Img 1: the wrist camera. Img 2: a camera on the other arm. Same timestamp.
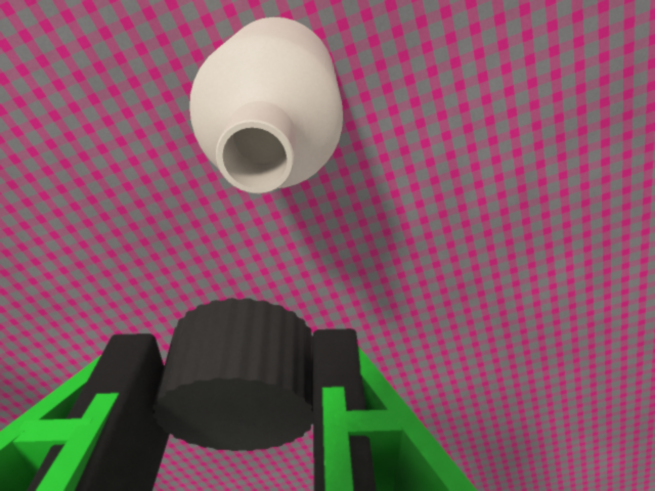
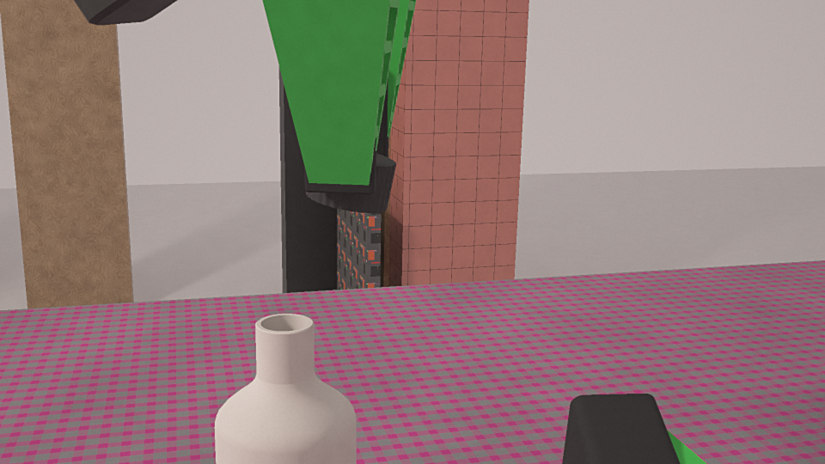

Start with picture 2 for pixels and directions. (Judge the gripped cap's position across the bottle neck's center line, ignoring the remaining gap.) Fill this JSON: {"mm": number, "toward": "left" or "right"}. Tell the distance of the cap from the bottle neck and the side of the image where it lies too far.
{"mm": 16.8, "toward": "right"}
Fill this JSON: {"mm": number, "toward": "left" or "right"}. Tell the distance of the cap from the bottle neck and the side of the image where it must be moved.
{"mm": 16.8, "toward": "left"}
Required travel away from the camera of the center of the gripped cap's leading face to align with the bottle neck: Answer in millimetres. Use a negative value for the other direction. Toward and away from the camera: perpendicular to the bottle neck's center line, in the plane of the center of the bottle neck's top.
+2.6
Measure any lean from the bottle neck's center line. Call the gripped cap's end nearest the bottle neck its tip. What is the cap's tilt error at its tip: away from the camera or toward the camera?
The tip is off by 2° away from the camera.
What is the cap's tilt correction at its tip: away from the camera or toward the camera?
The tip needs 2° toward the camera.
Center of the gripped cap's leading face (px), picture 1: (245, 342)
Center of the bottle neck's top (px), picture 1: (254, 159)
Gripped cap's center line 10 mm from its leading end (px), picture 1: (237, 402)
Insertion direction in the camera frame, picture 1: [-0.03, -0.54, 0.84]
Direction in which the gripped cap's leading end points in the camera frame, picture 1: [-0.03, -0.68, 0.73]
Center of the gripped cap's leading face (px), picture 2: (346, 200)
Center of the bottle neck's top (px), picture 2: (284, 322)
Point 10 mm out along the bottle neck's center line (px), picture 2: (284, 288)
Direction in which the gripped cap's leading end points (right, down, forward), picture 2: [-0.21, 0.95, 0.25]
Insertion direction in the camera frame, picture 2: [-0.02, 0.97, 0.24]
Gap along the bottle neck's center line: 34.9 mm
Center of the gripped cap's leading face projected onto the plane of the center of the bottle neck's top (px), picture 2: (346, 325)
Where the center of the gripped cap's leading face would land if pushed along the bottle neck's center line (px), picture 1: (265, 230)
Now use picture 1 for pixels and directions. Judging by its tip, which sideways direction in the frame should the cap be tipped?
Right
